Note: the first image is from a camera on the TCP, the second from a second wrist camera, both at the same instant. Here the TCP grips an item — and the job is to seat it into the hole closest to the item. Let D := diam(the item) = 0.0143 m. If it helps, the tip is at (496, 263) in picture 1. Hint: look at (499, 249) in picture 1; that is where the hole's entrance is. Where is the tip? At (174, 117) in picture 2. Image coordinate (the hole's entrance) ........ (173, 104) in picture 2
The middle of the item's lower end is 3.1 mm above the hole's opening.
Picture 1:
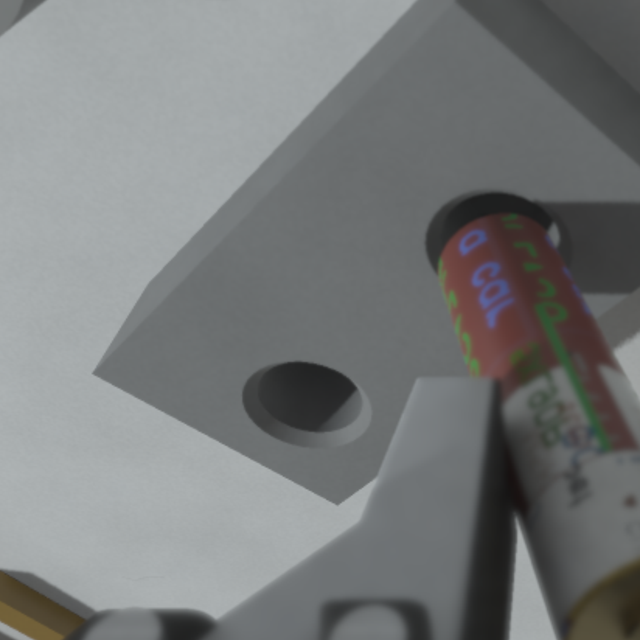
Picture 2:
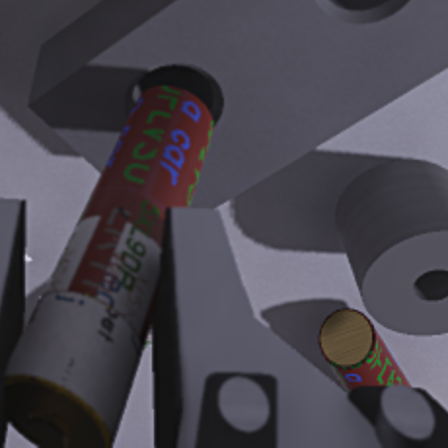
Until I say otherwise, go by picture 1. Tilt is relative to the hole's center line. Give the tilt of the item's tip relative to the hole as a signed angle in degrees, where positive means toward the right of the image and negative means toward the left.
-18°

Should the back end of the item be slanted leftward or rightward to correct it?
It should be slanted leftward.

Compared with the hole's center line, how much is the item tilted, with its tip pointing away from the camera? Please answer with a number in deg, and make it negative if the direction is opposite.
8

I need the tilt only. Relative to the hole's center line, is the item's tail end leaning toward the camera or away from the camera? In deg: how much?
8 degrees toward
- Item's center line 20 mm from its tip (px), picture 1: (542, 368)
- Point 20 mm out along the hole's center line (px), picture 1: (482, 366)
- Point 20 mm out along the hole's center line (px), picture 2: (181, 190)
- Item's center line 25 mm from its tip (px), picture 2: (126, 235)
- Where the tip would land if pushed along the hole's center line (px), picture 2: (173, 105)
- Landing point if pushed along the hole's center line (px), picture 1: (499, 247)

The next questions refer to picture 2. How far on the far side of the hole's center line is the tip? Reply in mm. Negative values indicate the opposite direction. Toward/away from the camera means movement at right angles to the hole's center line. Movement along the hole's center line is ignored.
0
